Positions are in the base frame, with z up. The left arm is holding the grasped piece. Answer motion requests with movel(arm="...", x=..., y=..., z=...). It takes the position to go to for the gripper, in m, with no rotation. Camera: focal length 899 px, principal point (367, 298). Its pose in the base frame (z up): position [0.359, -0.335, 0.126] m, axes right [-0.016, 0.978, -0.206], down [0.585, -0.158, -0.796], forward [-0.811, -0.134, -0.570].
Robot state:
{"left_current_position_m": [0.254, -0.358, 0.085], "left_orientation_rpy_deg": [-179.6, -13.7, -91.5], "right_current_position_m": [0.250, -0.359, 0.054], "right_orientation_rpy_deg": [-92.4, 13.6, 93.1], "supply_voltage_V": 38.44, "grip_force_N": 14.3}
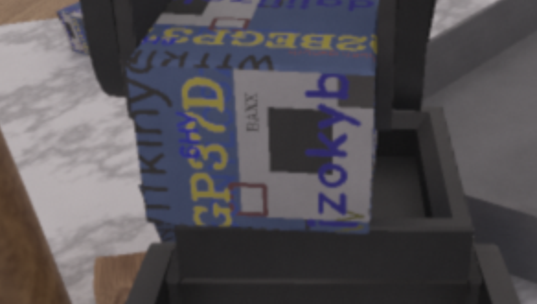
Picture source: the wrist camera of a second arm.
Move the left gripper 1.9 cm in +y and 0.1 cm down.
movel(arm="left", x=0.254, y=-0.339, z=0.084)
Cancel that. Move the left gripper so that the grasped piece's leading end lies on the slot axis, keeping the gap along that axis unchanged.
movel(arm="left", x=0.247, y=-0.352, z=0.083)
